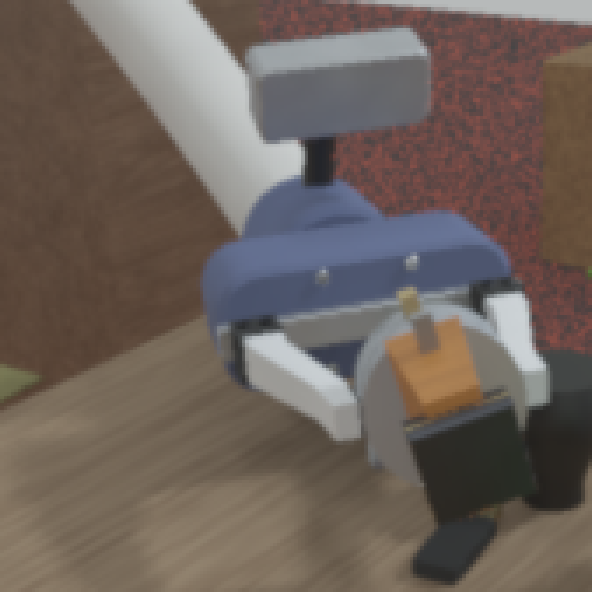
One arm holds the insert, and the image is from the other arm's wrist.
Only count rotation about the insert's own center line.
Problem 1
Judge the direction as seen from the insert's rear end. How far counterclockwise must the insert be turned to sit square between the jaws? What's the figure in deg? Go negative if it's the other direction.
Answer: 12.7
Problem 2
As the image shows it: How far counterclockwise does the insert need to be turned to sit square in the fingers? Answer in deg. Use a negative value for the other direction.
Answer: -12.7
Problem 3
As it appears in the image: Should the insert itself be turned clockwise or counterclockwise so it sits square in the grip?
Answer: clockwise
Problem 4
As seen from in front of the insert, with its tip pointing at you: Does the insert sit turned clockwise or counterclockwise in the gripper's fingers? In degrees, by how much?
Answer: counterclockwise, 12.7°
